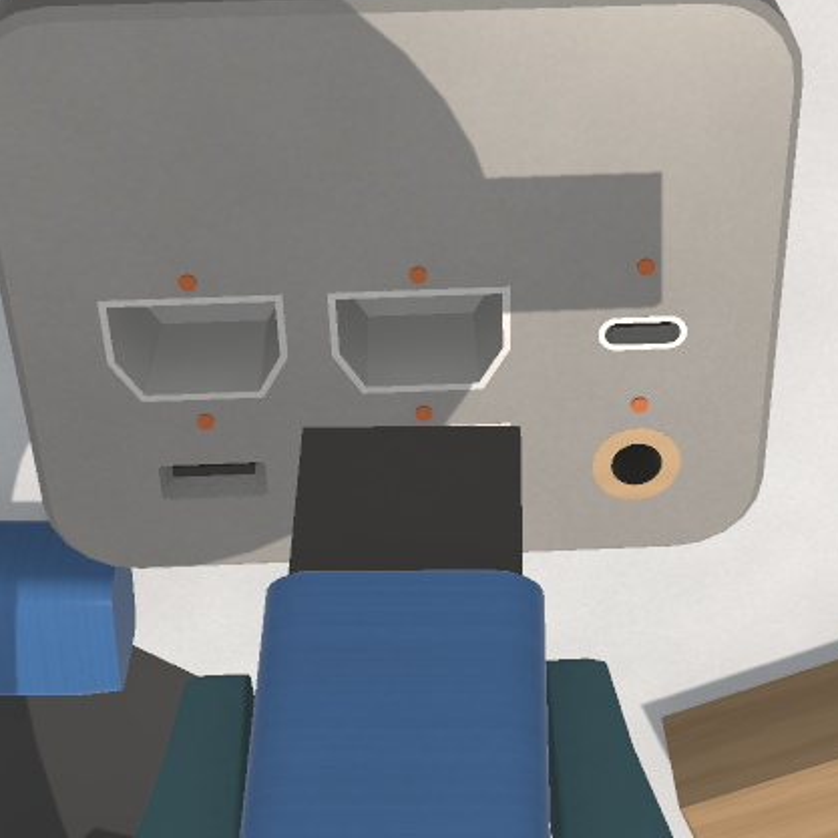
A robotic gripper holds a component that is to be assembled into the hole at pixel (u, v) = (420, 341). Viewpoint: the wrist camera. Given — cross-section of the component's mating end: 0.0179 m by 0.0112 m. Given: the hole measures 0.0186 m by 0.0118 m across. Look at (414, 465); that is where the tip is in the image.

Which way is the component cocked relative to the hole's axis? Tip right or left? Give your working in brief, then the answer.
Tip at (414, 465)
30 mm back along its center line: (401, 795)
If it were straight, that would be at (419, 723)
The difference has a component of 20.8 px left
At about 14.09 px/mm, that's 20.8 / 14.09 = 1.5 mm
Its rear end leans asin(1.5 / 30) = 3° that way, so its tip points right
Answer: right
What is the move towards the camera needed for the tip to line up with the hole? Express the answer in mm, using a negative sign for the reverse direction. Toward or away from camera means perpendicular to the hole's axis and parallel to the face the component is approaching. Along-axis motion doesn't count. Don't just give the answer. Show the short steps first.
Tip at (414, 465), hole at (420, 341)
Gap along the axis ≈ 43.9 mm
Pushed straight in, it lands at (409, 223)
Its miss has a component of 118.5 px closer to the camera
Scale that way ≈ 7.85 px/mm
Offset = 118.5 / 7.85 = 15.1 mm
Answer: -15.1
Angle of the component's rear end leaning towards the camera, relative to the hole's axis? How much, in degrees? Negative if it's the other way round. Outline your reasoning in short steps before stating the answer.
Tip at (414, 465)
30 mm back along its center line: (401, 795)
If it were straight, that would be at (419, 723)
The difference has a component of 85.3 px farther from the camera
At about 9.94 px/mm, that's 85.3 / 9.94 = 8.6 mm
Its rear end leans asin(8.6 / 30) = 17° that way, so its tip points closer to the camera
Answer: -17
